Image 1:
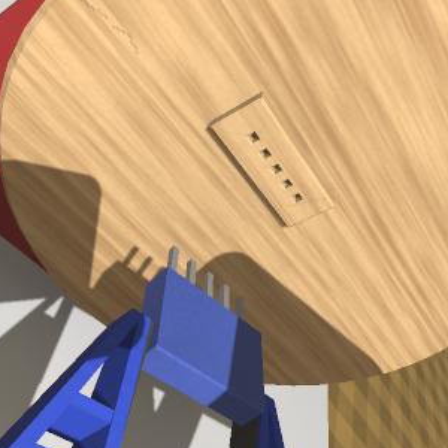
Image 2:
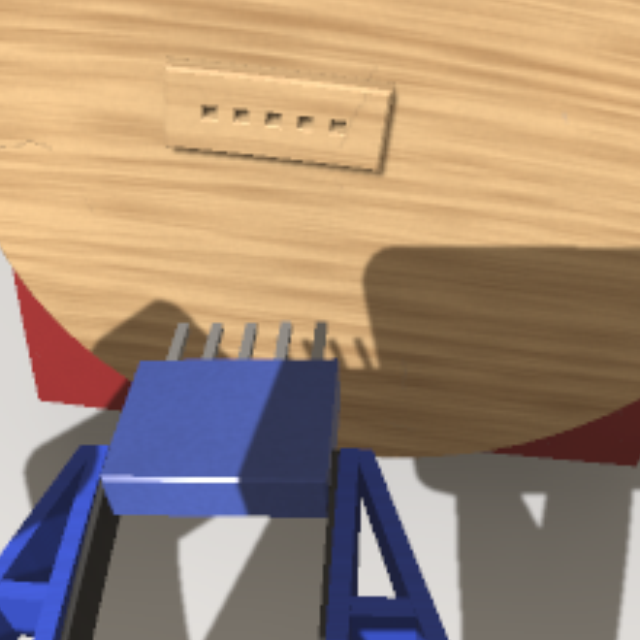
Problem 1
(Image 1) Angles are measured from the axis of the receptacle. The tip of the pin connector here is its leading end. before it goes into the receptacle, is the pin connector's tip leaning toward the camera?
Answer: no

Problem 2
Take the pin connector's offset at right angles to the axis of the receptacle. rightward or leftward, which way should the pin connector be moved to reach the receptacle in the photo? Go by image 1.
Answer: rightward

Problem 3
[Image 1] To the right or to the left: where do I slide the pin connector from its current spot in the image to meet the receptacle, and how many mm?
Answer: To the right, 8.1 mm

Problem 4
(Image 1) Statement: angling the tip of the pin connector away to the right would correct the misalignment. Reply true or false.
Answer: true

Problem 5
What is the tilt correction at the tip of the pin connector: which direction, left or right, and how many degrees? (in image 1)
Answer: Right, 6°

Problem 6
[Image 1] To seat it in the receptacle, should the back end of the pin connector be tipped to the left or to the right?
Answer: left

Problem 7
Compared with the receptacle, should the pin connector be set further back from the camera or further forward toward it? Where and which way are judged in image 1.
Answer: Further forward

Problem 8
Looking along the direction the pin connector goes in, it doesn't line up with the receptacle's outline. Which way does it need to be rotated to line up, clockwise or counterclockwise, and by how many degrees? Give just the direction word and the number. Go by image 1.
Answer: clockwise 9

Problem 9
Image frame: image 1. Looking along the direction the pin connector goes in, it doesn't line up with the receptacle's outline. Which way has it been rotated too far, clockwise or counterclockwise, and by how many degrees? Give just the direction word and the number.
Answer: counterclockwise 9

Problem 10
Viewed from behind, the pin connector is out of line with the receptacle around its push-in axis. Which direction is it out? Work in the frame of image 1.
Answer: Counterclockwise
